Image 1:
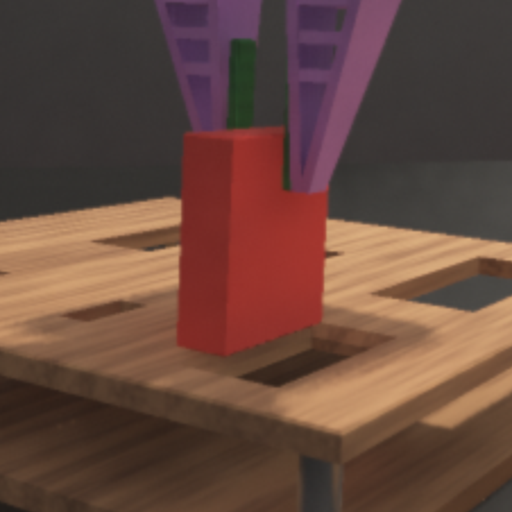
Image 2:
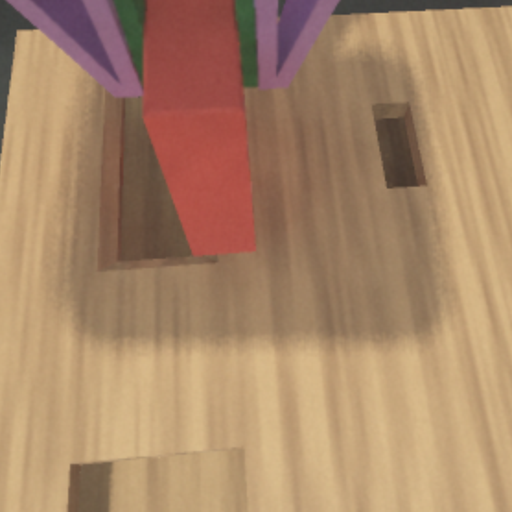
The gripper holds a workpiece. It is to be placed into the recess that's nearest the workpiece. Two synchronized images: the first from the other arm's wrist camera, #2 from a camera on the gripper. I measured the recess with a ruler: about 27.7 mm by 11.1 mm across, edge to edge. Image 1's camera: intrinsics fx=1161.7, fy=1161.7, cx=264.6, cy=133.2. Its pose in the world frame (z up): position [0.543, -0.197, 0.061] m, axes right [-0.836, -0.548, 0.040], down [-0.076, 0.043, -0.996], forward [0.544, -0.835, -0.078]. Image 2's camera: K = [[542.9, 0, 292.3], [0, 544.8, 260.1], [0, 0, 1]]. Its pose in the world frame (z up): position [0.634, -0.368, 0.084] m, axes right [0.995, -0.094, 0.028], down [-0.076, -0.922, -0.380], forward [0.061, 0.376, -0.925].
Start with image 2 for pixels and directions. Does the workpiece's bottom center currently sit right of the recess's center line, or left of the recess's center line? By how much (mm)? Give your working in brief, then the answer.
Bottom at (220, 171), recess at (157, 159)
Gap along the axis ≈ 0.1 mm
Pushed straight in, it lands at (220, 171)
Its miss has a component of 57.6 px right
Scale that way ≈ 7.48 px/mm
Offset = 57.6 / 7.48 = 7.7 mm
Answer: Right, 7.7 mm

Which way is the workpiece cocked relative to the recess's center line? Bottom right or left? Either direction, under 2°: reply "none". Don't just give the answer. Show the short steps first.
Bottom at (220, 171)
20 mm back along its center line: (201, 64)
If it were straight, that would be at (201, 64)
The difference has a component of 0.0 px right
At about 9.99 px/mm, that's 0.0 / 9.99 = 0.0 mm
Its top leans asin(0.0 / 20) = 0° that way
Answer: none

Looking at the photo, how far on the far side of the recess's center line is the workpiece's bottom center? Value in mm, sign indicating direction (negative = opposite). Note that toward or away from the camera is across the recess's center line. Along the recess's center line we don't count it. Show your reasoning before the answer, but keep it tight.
Image 2: bottom at (220, 171), recess at (157, 159)
Image 1: bottom at (252, 334), recess at (294, 350)
Let g be the gap along the axis, d the offset away from image 2's camera, and s the offset to the right in image 2
s ≈ 7.7 mm
In image 2 it looks -4.0 mm out along the axis: 0.57 g + 0.82 d - 0.07 s = -4.0
In image 1 it looks 1.8 mm out along the axis: 0.97 g - 0.24 d + 0.09 s = 1.8
Solving: g = 0.1 mm, d = -4.3 mm
Answer: -4.3

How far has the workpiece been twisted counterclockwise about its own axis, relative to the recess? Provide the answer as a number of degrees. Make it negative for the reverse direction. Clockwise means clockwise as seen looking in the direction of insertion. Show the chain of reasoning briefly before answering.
Across its bottom, its midline runs from (191, 172) to (250, 169)
Matched to the recess, that would run from (191, 172) to (250, 169)
So it's rolled about 0°
Answer: 0

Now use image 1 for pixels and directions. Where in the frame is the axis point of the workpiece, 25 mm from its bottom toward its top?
(259, 155)

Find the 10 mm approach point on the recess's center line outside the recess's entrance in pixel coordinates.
(297, 275)

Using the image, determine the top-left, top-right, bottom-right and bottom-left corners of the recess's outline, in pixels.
(198, 364), (312, 324), (380, 337), (273, 381)

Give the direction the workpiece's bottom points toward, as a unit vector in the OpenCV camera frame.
[-0.04, 1.00, 0.08]

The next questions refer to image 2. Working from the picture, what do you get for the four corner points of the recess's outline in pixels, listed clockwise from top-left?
(119, 79), (196, 75), (202, 249), (113, 256)

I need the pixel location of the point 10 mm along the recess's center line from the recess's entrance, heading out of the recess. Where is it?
(140, 112)

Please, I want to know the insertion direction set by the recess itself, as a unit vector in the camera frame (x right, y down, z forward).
[-0.03, 0.38, 0.92]

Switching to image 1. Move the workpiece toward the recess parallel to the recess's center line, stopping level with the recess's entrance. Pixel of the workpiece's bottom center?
(252, 335)
